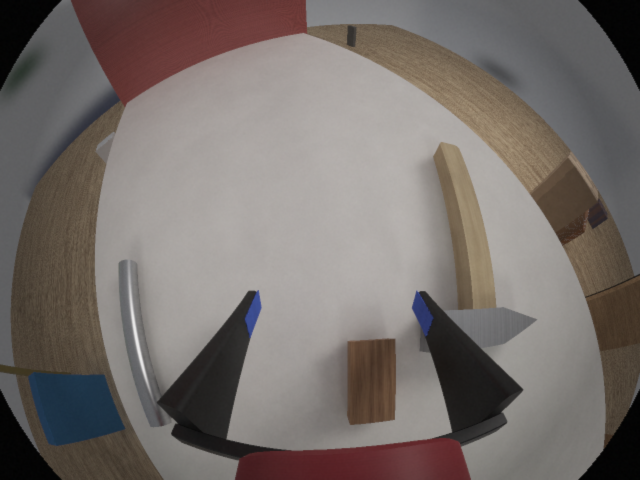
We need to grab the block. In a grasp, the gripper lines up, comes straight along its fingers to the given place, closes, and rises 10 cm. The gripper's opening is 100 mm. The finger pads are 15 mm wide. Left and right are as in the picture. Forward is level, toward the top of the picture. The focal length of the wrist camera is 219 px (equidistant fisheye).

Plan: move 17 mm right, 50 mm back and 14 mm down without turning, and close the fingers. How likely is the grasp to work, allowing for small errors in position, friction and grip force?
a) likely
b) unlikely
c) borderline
a

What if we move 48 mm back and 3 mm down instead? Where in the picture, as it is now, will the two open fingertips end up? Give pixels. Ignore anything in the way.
(259, 371) and (415, 369)

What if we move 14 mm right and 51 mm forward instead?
(286, 227) and (421, 229)
